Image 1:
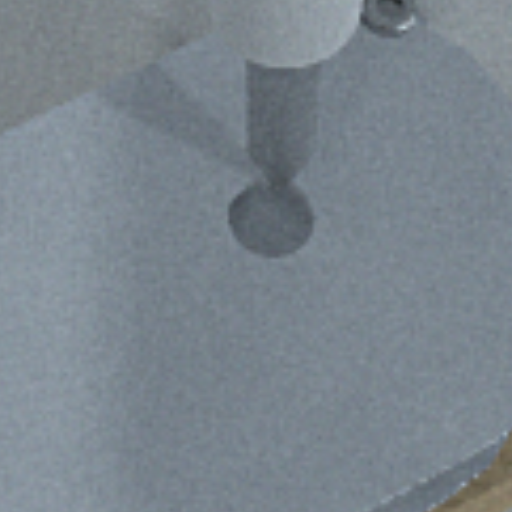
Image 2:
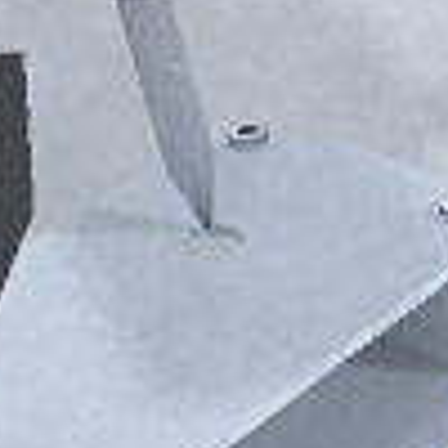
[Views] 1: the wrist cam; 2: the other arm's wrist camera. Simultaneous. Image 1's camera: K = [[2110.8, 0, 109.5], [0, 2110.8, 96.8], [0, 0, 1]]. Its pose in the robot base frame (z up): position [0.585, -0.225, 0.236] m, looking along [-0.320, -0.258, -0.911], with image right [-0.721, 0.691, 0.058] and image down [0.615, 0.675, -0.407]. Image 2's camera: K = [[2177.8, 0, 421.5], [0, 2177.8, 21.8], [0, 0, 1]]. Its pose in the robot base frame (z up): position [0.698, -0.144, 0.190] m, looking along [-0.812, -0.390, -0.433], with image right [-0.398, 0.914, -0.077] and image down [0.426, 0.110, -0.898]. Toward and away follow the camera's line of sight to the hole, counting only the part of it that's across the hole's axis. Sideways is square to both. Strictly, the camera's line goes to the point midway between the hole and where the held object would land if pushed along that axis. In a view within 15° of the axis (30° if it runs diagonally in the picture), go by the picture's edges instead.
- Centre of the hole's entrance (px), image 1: [271, 216]
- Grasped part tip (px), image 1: [279, 187]
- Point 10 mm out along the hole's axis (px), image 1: [286, 173]
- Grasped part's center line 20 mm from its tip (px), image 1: [283, 81]
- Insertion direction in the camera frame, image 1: [-0.06, 0.41, 0.91]
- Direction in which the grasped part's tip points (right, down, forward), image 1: [0.06, 0.45, 0.89]
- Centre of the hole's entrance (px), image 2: [209, 242]
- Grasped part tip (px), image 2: [209, 228]
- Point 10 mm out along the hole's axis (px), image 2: [198, 163]
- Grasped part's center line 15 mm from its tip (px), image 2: [175, 111]
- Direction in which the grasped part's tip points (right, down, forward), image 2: [0.20, 0.88, 0.43]
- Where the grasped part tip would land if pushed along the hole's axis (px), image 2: [209, 229]
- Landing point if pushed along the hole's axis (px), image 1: [279, 187]
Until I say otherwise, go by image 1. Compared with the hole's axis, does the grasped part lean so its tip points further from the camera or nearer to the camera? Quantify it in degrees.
0°
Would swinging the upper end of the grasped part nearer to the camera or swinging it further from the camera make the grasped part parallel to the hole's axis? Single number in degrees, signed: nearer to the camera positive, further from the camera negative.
0
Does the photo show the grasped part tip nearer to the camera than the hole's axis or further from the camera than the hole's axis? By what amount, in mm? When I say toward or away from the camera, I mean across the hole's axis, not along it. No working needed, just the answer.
2.8 mm further
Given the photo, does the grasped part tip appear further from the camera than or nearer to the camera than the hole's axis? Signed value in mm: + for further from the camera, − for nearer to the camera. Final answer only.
2.8
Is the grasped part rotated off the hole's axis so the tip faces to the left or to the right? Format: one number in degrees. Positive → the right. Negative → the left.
7
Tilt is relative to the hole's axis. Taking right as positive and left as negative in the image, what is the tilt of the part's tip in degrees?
7°
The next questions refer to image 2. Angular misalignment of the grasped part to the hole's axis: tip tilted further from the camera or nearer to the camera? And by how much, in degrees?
1° nearer
